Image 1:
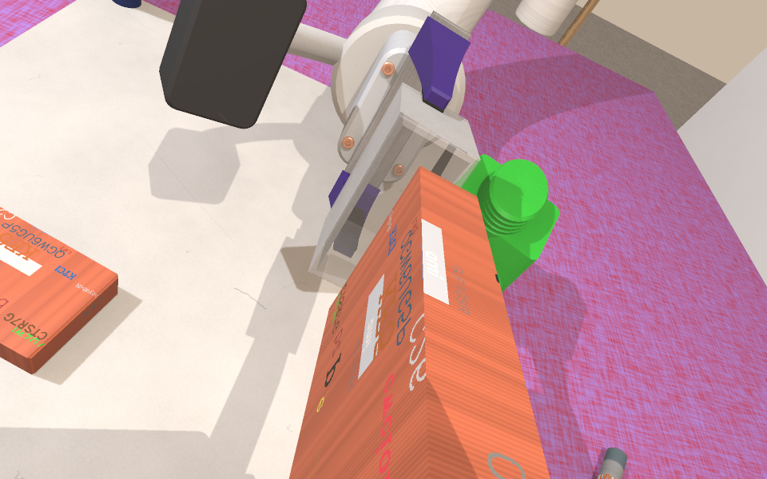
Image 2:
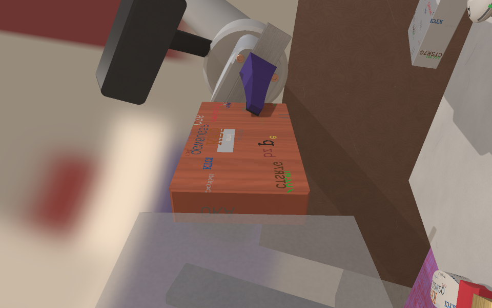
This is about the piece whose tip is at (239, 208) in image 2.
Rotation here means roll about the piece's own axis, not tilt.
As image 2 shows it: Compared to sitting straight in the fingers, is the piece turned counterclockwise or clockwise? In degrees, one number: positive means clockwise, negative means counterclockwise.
-28
